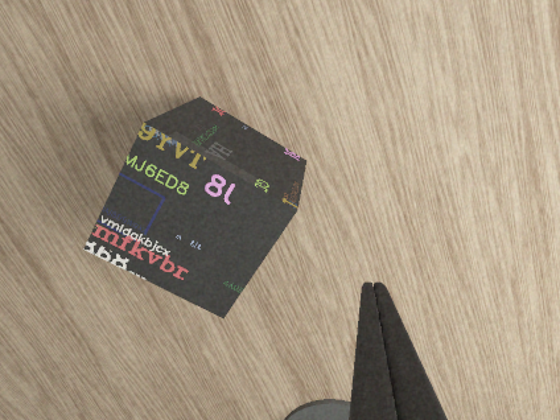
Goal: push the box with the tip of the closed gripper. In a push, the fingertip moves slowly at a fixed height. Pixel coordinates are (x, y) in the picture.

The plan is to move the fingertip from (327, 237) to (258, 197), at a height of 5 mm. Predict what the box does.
It slides along with almost no turn.
